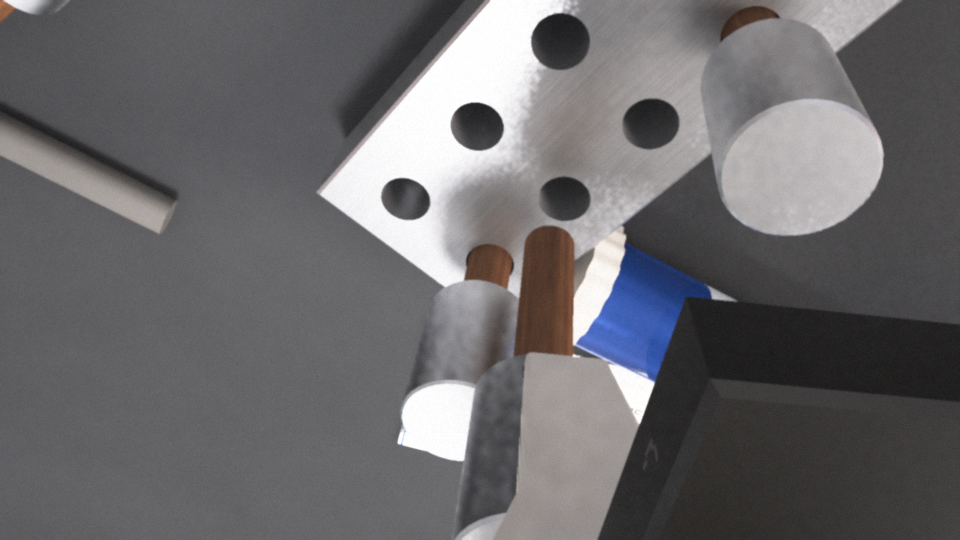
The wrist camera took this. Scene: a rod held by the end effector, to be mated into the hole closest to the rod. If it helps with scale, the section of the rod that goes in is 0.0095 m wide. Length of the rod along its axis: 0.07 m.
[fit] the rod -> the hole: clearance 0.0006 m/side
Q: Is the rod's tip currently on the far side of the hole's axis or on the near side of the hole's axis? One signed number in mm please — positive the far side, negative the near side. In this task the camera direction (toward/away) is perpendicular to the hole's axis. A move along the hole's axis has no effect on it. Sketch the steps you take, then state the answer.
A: Tip at [549, 246], hole at [564, 199]
Gap along the axis ≈ 15.2 mm
Pushed straight in, it lands at [554, 203]
Its miss has a component of 5.2 px to the far side
Scale that way ≈ 4.16 px/mm
Offset = 5.2 / 4.16 = 1.2 mm
Final answer: 1.2

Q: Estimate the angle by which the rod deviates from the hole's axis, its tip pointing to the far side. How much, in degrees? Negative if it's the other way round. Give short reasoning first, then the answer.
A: Tip at [549, 246]
20 mm back along its center line: [545, 312]
If it were straight, that would be at [541, 314]
The difference has a component of 2.1 px to the near side
At about 4.49 px/mm, that's 2.1 / 4.49 = 0.5 mm
Its tail end leans asin(0.5 / 20) = 1° that way, so its tip points to the far side
Final answer: 1

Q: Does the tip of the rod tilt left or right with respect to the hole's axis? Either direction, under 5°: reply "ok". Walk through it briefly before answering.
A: Tip at [549, 246]
20 mm back along its center line: [545, 312]
If it were straight, that would be at [541, 314]
The difference has a component of 3.7 px right
At about 5.89 px/mm, that's 3.7 / 5.89 = 0.6 mm
Its tail end leans asin(0.6 / 20) = 2° that way, so its tip points left
Final answer: ok

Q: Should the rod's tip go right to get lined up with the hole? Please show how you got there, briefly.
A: Tip at [549, 246], hole at [564, 199]
Gap along the axis ≈ 15.2 mm
Pushed straight in, it lands at [554, 203]
Its miss has a component of 9.5 px left
Scale that way ≈ 4.93 px/mm
Offset = 9.5 / 4.93 = 1.9 mm
Final answer: yes
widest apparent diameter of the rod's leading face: 50 px
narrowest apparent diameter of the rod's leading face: 41 px
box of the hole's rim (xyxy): [538, 176, 590, 220]
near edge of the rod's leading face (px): [551, 225]
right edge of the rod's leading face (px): [574, 248]
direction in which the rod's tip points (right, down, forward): [0.10, -0.58, 0.81]
